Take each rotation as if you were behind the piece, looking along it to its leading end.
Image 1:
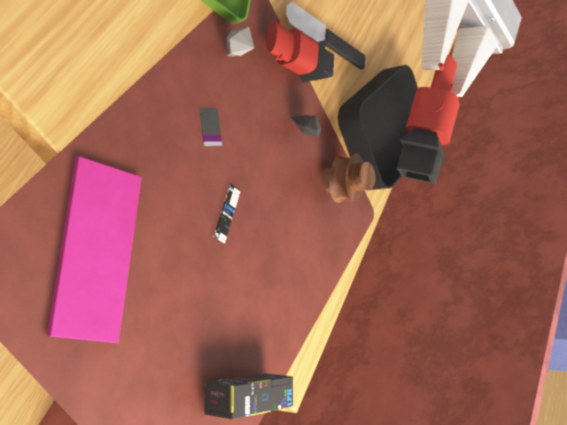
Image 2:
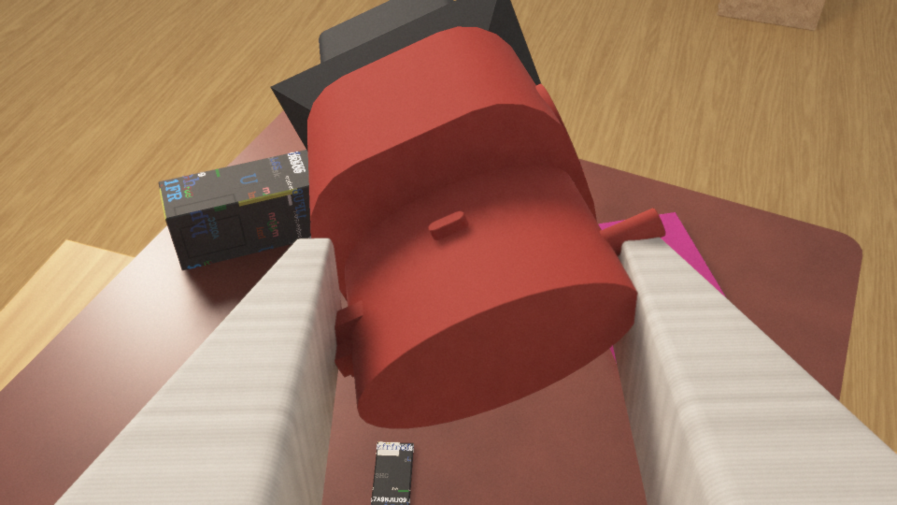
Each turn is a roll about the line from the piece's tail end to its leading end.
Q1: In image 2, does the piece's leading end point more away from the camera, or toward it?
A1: Away
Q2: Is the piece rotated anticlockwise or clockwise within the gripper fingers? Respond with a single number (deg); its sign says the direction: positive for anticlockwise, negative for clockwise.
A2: 21
